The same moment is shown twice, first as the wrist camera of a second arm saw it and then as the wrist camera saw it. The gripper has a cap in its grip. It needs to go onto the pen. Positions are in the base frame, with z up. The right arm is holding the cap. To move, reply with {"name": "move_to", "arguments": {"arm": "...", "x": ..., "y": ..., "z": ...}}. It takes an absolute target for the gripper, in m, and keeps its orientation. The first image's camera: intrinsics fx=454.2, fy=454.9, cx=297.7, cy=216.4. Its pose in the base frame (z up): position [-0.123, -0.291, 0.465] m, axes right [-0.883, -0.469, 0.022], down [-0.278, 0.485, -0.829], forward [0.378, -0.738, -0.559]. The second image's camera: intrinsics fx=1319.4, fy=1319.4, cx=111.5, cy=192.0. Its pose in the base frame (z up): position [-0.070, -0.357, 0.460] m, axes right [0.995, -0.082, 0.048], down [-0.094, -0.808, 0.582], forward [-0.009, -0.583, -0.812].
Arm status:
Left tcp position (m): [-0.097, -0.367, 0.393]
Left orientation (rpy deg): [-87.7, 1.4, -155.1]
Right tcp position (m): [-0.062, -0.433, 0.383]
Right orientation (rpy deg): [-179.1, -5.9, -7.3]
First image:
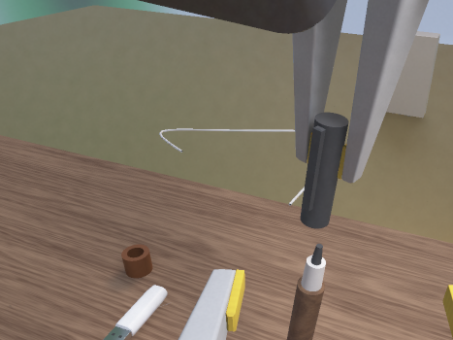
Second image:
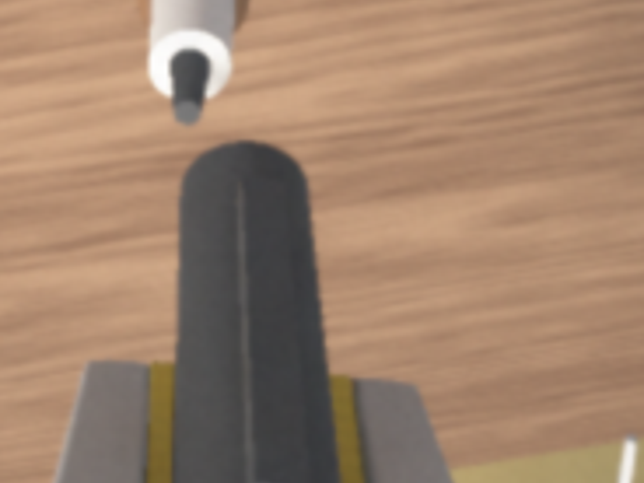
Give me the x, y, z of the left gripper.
[-0.097, -0.367, 0.393]
